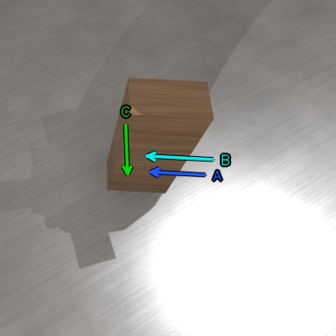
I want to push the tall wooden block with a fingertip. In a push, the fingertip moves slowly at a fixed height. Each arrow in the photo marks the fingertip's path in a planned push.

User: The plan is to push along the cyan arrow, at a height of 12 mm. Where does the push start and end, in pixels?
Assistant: From (212, 159) to (147, 156)

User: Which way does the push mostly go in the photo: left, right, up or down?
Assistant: left

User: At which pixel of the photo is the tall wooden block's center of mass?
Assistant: (149, 144)

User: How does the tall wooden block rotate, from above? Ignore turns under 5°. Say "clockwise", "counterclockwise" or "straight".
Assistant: counterclockwise
